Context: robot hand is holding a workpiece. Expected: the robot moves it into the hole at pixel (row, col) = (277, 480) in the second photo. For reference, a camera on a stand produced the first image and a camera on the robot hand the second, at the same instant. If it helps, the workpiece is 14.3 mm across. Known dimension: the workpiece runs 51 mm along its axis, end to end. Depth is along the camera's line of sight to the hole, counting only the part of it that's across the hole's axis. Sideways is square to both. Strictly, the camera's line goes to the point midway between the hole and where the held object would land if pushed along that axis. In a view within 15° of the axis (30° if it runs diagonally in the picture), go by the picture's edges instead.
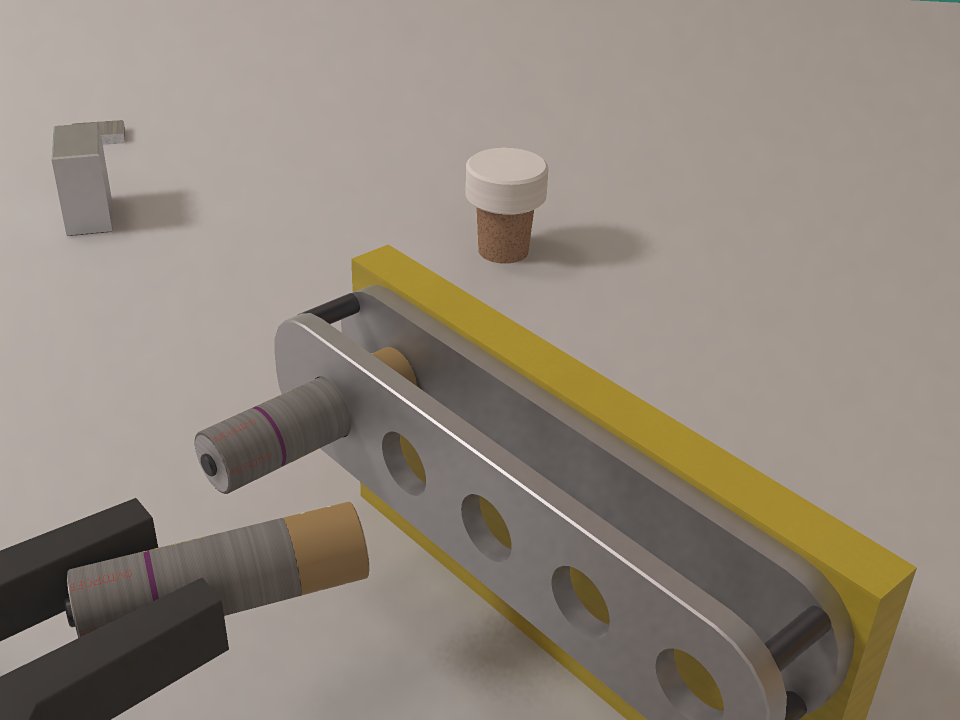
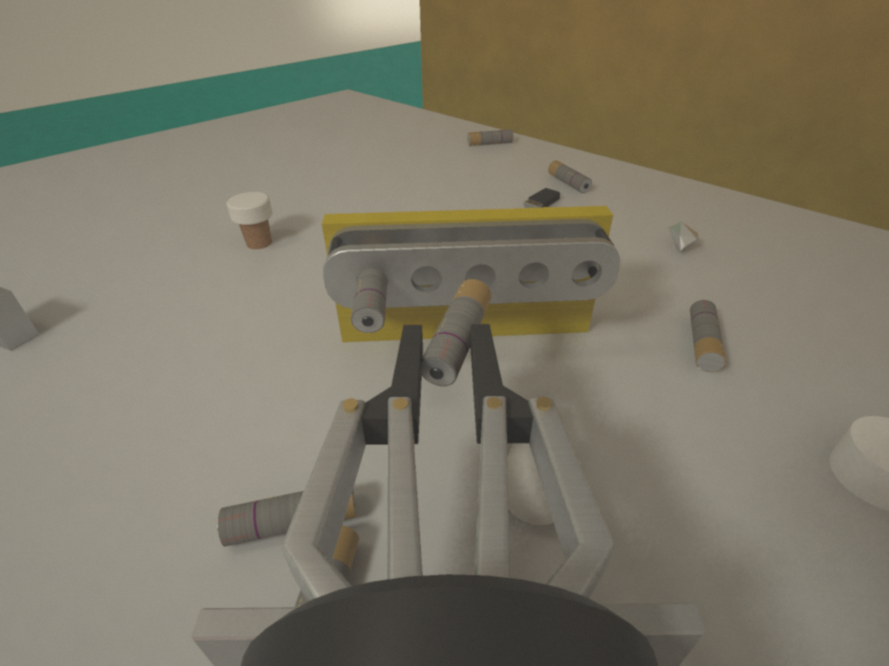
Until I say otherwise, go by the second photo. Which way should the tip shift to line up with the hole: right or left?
Right
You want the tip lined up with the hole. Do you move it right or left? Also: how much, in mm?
3.6 mm right
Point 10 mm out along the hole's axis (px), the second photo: x=482, y=289
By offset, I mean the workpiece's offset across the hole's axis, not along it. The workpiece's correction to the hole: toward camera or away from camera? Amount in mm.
Away from camera, 10.1 mm.
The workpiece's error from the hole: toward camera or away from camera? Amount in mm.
Toward camera, 10.1 mm.
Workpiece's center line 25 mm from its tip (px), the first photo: x=222, y=574
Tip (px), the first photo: x=359, y=539
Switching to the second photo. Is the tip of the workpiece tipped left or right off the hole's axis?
Right
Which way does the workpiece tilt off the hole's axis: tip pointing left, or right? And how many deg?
21° right
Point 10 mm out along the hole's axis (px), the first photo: x=447, y=551
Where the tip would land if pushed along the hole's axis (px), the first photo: x=468, y=478
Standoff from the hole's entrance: 26.5 mm
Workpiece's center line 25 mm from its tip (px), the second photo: x=458, y=328
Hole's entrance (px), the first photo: x=485, y=528
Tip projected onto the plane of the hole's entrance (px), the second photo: x=469, y=261
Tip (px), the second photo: x=475, y=292
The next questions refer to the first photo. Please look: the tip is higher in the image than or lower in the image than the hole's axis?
Higher
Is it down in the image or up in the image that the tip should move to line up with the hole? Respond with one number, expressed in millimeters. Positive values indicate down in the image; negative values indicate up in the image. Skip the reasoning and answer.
10.1
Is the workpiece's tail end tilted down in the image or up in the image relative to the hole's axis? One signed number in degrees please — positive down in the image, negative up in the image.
-15
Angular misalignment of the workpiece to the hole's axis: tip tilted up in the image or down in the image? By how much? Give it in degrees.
15° down
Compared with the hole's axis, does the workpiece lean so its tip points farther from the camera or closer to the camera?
Closer
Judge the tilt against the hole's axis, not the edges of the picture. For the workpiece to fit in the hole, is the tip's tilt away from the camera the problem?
No
